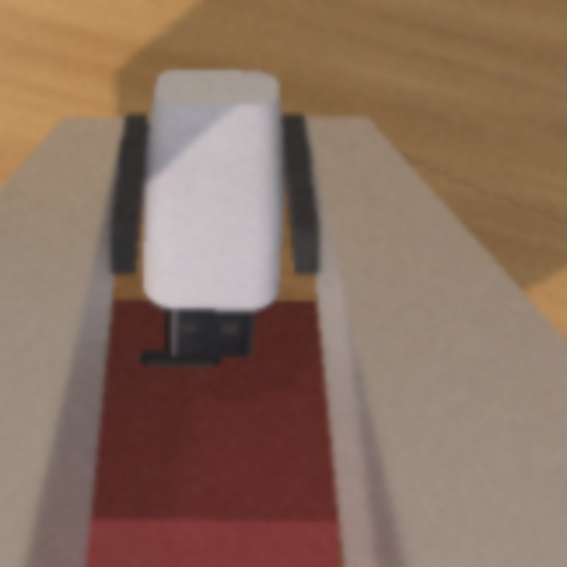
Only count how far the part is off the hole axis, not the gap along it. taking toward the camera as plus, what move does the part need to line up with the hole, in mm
-8.9 mm
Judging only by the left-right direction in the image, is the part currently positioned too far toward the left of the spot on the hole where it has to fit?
No
